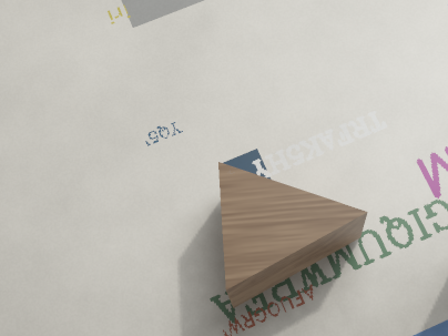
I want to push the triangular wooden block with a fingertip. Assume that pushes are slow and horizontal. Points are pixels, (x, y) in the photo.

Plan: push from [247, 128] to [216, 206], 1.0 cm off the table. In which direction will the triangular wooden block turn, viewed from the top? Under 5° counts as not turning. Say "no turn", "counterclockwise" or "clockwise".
counterclockwise
